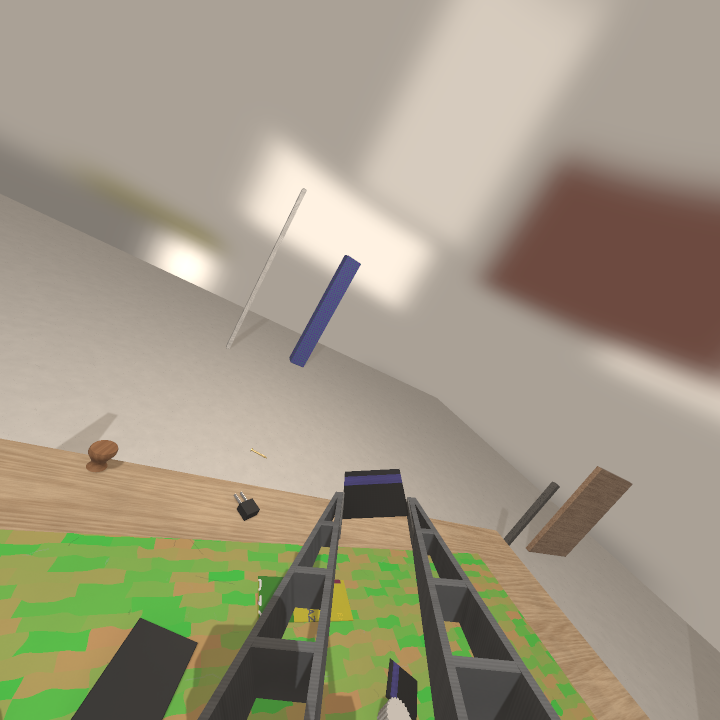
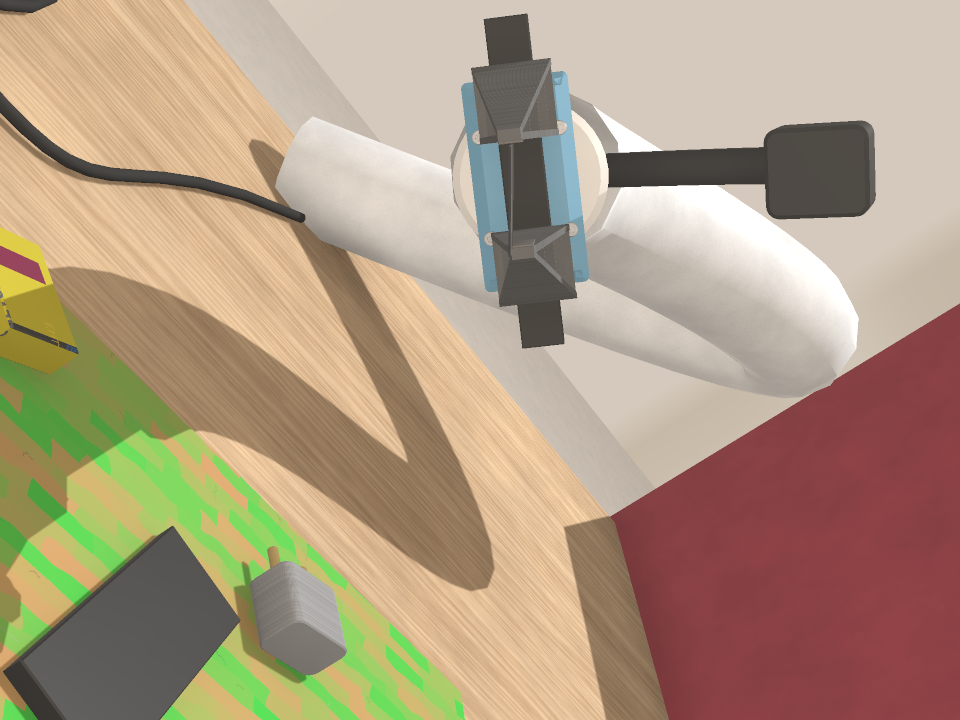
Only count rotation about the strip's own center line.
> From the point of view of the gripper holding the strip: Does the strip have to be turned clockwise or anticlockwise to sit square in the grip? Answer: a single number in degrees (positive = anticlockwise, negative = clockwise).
-6.9
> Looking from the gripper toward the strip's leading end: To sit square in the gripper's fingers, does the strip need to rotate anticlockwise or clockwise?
Clockwise
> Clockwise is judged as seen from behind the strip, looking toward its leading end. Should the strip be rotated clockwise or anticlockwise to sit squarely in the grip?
Clockwise
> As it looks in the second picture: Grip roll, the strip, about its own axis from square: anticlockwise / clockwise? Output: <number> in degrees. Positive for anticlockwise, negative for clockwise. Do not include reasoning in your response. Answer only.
-6.9
